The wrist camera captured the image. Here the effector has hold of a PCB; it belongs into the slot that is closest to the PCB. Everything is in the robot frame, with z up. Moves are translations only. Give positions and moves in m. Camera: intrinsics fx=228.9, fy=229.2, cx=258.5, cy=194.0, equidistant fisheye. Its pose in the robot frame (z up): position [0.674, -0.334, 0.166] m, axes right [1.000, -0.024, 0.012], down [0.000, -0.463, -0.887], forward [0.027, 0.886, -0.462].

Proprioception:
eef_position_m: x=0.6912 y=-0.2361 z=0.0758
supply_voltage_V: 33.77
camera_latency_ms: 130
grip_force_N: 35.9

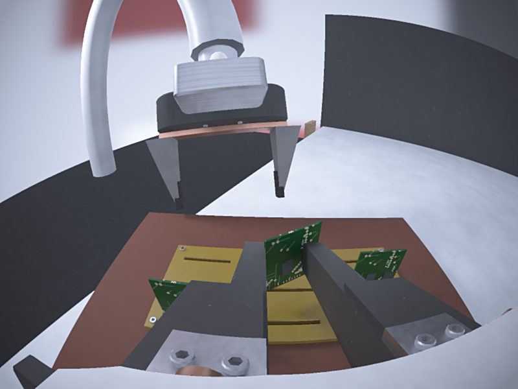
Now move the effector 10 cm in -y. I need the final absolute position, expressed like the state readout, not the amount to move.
x=0.6912 y=-0.3361 z=0.0758
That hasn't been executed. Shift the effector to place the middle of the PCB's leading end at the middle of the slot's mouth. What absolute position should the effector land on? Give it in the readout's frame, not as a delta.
x=0.6922 y=-0.2322 z=0.0615
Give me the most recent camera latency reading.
130 ms
